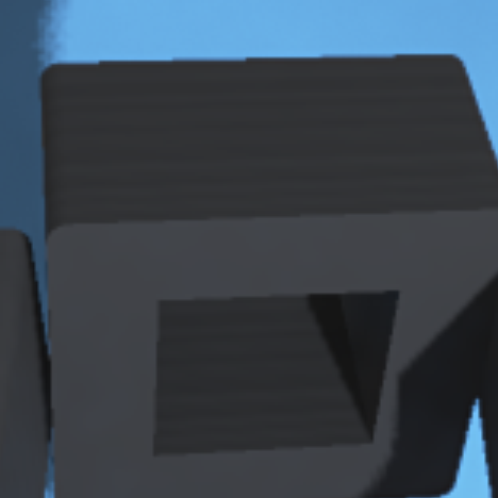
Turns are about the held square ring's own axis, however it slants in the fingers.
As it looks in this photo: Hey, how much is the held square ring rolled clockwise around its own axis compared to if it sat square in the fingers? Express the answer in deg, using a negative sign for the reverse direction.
5

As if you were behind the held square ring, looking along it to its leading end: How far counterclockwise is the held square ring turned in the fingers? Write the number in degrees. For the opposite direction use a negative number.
-5
